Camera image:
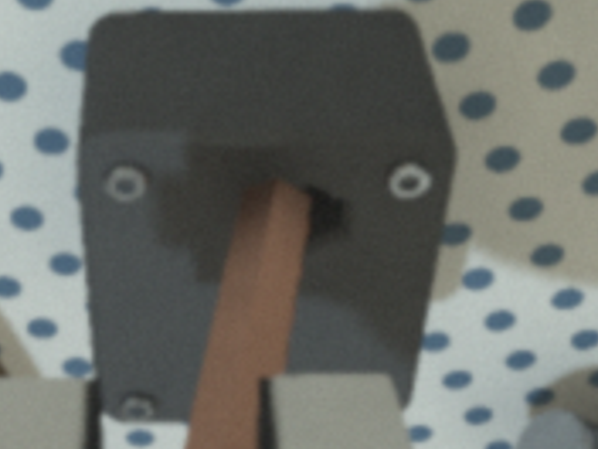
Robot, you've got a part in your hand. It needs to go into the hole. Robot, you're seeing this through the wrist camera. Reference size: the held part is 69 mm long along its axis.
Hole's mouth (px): (308, 220)
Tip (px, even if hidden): (276, 204)
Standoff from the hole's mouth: 2.3 mm
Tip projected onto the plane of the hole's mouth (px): (275, 189)
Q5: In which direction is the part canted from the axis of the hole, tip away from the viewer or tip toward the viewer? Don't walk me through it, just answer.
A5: Away
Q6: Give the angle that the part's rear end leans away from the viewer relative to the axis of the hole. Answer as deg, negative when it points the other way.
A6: -2.2
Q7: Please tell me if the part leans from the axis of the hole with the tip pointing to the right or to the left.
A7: Right
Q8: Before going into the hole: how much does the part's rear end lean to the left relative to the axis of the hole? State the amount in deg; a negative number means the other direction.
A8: 11.7
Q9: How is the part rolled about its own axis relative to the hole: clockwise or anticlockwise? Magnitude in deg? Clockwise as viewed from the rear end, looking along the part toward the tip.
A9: 0.0°
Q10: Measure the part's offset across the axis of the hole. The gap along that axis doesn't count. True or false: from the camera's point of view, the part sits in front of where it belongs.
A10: True
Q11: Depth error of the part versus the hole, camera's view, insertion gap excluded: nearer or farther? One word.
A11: nearer
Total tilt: 11.9°
